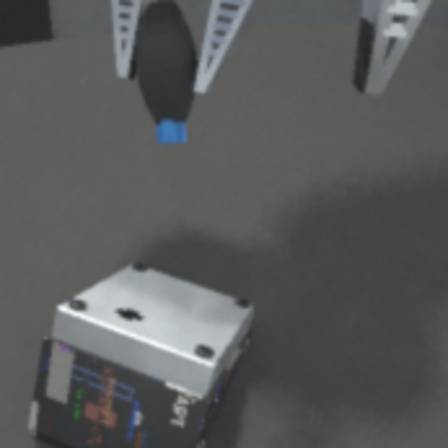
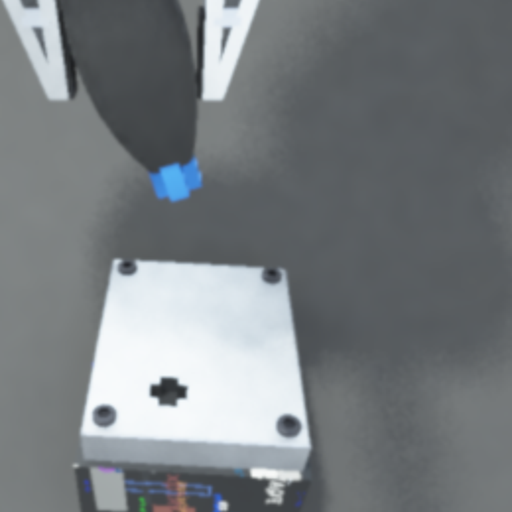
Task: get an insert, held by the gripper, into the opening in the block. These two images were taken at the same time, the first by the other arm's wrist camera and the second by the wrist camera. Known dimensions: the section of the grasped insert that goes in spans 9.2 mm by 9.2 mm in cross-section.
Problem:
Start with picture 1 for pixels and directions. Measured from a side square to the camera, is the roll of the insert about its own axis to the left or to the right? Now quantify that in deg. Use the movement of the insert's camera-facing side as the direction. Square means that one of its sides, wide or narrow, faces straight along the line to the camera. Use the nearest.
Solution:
Hard to tell from this view: somewhere between 22° left and 23° right. I'd look again from closer, or from another side.
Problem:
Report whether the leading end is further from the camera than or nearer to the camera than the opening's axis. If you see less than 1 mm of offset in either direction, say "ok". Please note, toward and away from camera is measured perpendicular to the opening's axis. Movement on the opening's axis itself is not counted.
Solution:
ok
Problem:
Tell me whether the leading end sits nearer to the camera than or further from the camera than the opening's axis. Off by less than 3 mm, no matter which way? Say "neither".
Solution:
neither
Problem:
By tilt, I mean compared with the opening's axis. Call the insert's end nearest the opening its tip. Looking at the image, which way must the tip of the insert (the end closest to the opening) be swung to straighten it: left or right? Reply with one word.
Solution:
left
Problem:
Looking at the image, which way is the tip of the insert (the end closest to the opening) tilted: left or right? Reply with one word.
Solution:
right
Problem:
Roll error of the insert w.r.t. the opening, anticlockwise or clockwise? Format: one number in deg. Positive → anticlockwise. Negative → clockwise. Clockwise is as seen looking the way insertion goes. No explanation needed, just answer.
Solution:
3
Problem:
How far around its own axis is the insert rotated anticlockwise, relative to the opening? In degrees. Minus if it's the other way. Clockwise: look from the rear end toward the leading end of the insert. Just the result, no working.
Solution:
3
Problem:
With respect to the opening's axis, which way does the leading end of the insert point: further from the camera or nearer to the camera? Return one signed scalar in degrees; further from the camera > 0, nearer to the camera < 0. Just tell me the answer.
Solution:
-8
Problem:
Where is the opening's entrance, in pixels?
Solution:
[129, 314]
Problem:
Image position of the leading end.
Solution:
[172, 142]
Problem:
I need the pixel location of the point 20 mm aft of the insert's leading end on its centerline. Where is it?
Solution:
[168, 85]
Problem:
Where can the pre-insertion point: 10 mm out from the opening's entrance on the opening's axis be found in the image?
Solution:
[135, 289]
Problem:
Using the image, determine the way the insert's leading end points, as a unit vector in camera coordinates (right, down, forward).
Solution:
[0.06, 0.97, 0.23]
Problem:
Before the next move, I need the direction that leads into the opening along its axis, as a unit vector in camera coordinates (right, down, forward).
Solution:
[-0.24, 0.90, 0.36]
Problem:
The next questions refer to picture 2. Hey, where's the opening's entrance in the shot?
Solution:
[168, 391]
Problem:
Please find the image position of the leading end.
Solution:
[180, 188]
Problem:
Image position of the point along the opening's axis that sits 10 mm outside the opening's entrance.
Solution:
[169, 367]
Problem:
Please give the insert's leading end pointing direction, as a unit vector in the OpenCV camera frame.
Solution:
[0.29, 0.71, 0.64]
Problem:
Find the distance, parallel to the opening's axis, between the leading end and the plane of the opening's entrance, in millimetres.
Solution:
65 mm
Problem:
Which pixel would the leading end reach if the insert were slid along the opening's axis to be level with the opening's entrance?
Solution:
[169, 392]
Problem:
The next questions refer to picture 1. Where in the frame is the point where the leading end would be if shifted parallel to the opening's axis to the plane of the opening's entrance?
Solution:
[129, 315]
